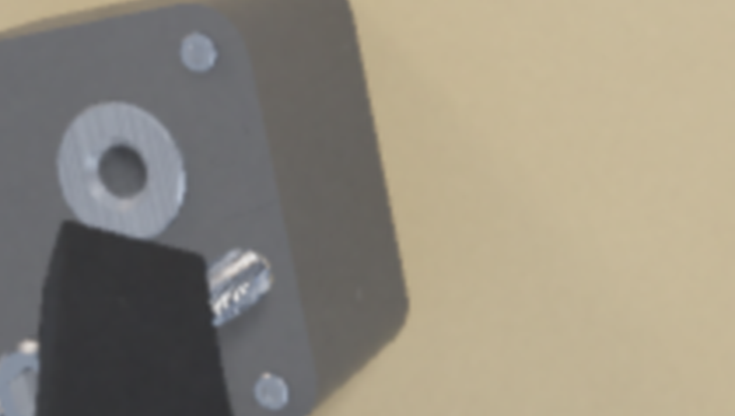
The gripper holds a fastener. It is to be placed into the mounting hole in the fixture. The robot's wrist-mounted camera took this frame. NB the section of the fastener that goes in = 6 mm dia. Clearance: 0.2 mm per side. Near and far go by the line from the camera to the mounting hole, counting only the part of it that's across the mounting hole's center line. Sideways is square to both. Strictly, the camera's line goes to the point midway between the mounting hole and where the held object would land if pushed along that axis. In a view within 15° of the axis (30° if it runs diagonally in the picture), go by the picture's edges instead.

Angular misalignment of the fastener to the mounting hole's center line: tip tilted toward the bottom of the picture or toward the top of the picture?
down
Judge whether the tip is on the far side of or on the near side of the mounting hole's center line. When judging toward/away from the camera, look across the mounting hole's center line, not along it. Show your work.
Tip at (246, 275), mounting hole at (117, 174)
Gap along the axis ≈ 9.4 mm
Pushed straight in, it lands at (282, 250)
Its miss has a component of 106.2 px to the near side
Scale that way ≈ 7.81 px/mm
Offset = 106.2 / 7.81 = 13.6 mm
So: near side
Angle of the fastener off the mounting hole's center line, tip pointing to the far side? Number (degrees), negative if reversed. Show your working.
If it were straight, the fastener would be seen about 30° from end-on
It's seen about 31° from end-on
Its tail end leans 31 - 30 = 1° to the far side, so its tip points to the near side
So: -1
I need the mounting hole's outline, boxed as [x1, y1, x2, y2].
[93, 146, 142, 201]
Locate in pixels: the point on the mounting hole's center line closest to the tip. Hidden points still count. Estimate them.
(75, 194)
